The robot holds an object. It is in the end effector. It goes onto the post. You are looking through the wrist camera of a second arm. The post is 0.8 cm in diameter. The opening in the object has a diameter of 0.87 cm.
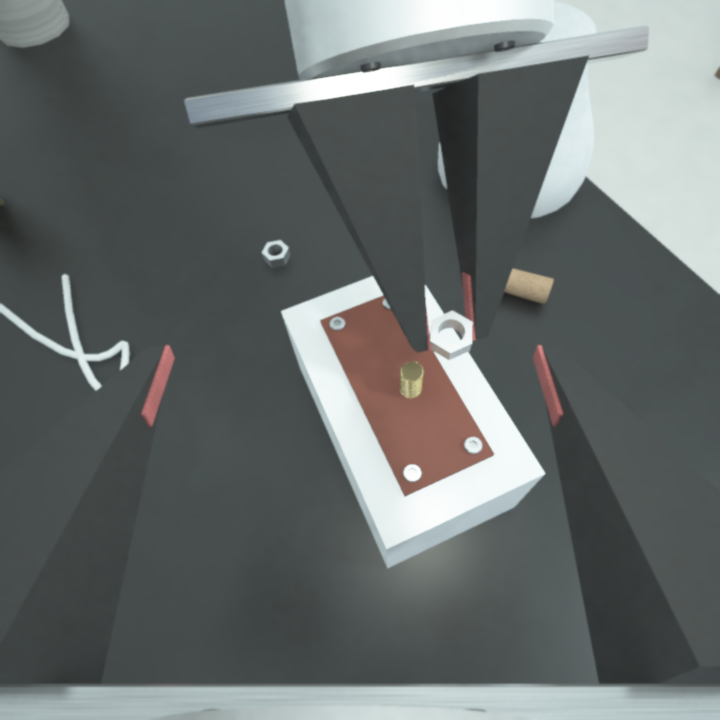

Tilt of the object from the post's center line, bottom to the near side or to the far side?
Far side

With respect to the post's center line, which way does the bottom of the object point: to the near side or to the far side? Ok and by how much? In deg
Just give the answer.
7° to the far side

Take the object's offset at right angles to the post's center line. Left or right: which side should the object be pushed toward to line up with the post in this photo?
left

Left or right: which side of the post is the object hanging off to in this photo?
right

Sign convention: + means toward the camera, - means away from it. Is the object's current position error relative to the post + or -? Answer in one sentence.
The error is -.

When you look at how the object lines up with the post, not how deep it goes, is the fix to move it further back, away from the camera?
No

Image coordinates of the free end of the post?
[412, 370]

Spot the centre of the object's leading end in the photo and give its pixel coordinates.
[449, 340]

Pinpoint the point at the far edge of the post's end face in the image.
[413, 361]

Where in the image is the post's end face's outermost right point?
[423, 372]

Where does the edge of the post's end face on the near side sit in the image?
[410, 380]

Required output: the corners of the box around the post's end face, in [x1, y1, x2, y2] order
[400, 360, 423, 380]

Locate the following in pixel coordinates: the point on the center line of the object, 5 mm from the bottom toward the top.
[451, 333]

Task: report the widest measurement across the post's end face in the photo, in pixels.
22

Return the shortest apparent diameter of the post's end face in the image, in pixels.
20

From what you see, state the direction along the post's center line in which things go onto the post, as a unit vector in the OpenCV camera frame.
[0.05, 0.47, 0.88]

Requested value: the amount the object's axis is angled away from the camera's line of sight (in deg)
25

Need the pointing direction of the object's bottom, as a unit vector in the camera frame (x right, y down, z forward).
[0.08, 0.36, 0.93]

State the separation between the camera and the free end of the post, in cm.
17.4 cm

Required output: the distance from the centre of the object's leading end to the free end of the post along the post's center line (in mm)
9.8

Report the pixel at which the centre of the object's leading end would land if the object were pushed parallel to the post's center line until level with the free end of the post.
[446, 355]
